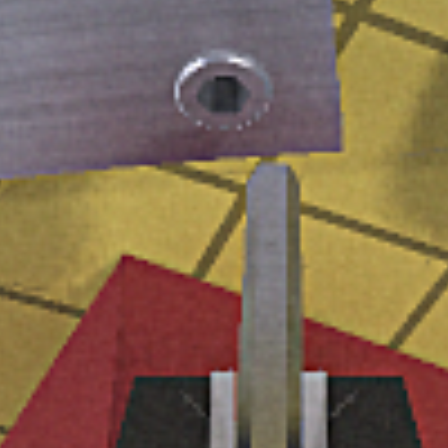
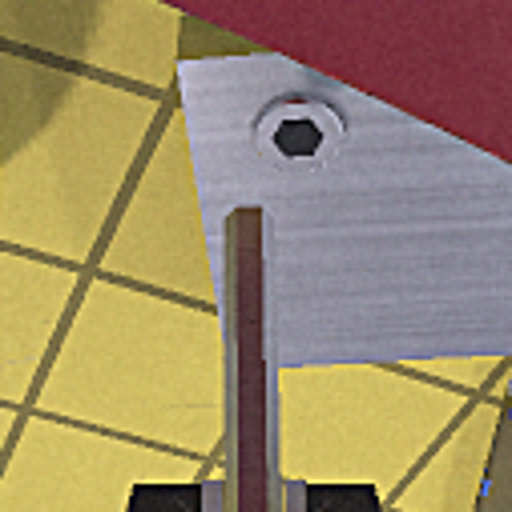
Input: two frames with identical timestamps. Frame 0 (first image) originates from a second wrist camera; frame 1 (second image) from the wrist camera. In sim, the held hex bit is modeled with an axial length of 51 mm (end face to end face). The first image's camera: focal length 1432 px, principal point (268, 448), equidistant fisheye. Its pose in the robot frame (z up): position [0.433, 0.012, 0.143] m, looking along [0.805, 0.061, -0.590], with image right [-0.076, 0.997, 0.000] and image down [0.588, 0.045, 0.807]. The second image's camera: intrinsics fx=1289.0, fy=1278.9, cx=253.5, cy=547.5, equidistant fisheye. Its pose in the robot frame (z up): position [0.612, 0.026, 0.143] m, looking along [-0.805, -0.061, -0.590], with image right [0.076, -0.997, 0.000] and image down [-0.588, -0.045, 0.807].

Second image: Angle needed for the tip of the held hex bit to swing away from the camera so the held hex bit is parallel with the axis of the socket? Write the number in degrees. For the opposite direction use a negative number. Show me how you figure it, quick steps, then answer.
If it were straight, the held hex bit would be seen about 39° from end-on
It's seen about 51° from end-on
Its tail end leans 51 - 39 = 12° further from the camera, so its tip points nearer to the camera
=> 12

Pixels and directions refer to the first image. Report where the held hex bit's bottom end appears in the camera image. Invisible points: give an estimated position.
(273, 180)

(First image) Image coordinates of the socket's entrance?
(222, 95)

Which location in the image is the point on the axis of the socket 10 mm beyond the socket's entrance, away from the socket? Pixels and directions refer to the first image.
(220, 159)

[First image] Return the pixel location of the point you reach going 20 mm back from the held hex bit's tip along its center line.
(271, 300)

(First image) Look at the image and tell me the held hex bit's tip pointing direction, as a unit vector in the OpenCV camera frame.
[0.01, -0.67, 0.74]

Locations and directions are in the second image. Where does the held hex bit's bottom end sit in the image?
(249, 217)

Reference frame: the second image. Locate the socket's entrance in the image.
(298, 138)

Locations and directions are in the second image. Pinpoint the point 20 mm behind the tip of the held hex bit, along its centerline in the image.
(251, 382)

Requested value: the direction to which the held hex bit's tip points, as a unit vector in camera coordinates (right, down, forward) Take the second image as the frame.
[-0.01, -0.91, 0.41]

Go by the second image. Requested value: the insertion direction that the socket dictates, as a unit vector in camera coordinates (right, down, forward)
[0.00, -0.81, 0.59]

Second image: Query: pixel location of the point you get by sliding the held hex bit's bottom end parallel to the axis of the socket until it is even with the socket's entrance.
(249, 140)

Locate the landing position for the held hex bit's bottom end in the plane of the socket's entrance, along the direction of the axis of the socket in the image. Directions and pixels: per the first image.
(273, 92)
